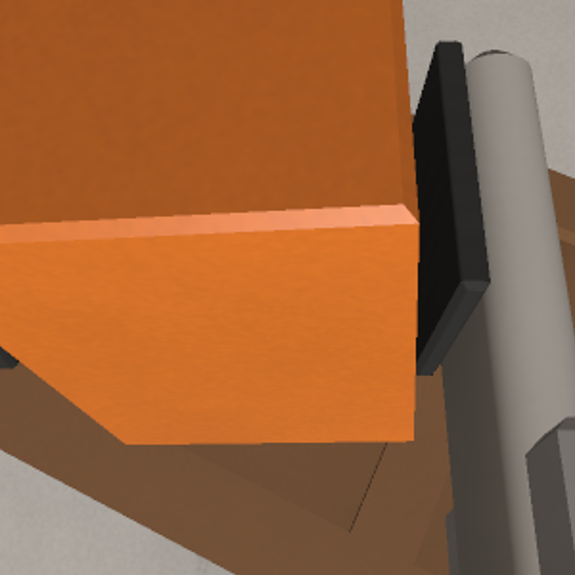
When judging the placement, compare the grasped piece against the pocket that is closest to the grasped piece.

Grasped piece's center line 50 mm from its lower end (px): (164, 105)
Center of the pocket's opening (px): (280, 404)
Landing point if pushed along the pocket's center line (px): (270, 402)
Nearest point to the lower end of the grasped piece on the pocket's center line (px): (282, 348)
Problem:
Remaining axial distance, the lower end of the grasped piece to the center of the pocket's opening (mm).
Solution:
Unclear when looking along the axis: probably 28 to 43 mm. A side view would help.
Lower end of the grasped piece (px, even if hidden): (268, 345)
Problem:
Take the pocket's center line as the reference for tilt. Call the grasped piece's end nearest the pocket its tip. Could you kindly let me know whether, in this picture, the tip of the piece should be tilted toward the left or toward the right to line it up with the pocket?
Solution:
The tip should be tilted toward the left.
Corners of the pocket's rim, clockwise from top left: (218, 290), (413, 380), (350, 532), (145, 428)
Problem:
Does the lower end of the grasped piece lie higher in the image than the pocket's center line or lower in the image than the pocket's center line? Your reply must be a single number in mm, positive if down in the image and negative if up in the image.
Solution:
0
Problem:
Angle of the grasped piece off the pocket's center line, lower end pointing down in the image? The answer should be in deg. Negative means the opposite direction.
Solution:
3
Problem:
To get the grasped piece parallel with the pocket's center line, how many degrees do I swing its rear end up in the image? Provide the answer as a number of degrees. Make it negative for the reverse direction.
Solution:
-3
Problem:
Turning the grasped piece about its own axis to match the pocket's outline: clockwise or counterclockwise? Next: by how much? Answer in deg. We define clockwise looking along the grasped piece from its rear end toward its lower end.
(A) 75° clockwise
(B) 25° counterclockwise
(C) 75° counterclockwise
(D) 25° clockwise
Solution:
D
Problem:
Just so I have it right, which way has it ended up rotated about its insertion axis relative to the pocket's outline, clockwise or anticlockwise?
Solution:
Anticlockwise
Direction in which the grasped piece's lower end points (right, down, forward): [0.15, 0.46, 0.87]
